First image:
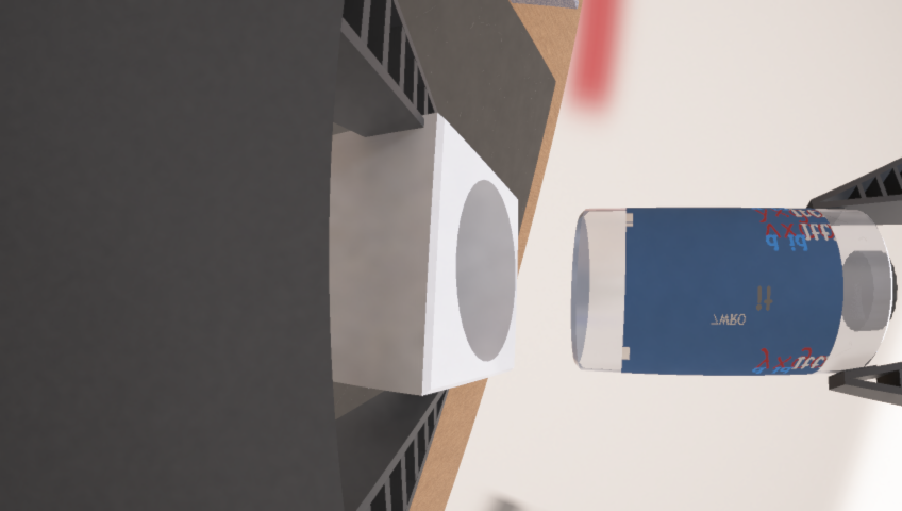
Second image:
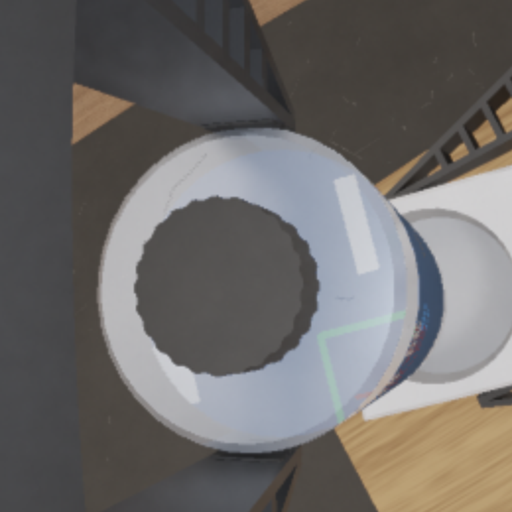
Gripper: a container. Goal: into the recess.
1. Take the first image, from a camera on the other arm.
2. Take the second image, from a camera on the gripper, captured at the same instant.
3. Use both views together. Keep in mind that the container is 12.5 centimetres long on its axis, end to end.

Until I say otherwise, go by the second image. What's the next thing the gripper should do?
Swing the container's back end 2.2 degrees toward the bottom of the picture, pivoting on its leading end. Move the container 23.1 mm to the right and 1.5 mm toward the top of the picture. Then push it straight in.

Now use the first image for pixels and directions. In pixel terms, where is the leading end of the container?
(582, 289)

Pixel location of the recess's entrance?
(491, 270)

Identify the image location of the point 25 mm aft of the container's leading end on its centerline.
(647, 290)

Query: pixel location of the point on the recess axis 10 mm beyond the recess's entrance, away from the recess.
(519, 270)

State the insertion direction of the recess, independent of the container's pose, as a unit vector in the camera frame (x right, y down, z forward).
[-0.91, 0.03, 0.41]

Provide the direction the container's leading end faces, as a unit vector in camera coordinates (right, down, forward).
[-0.91, 0.00, 0.42]

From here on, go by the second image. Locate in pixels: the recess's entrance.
(432, 296)

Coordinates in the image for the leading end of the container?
(353, 301)

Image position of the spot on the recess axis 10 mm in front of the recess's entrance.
(430, 296)

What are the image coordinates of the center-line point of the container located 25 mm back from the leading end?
(337, 300)

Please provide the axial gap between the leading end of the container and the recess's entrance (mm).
28.7

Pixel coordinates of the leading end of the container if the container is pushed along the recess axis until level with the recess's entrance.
(368, 300)

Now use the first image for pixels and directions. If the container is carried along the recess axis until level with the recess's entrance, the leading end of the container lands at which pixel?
(509, 290)

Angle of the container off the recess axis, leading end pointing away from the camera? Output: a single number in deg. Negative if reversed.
0.8

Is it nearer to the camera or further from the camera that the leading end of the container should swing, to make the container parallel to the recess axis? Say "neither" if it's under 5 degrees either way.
neither
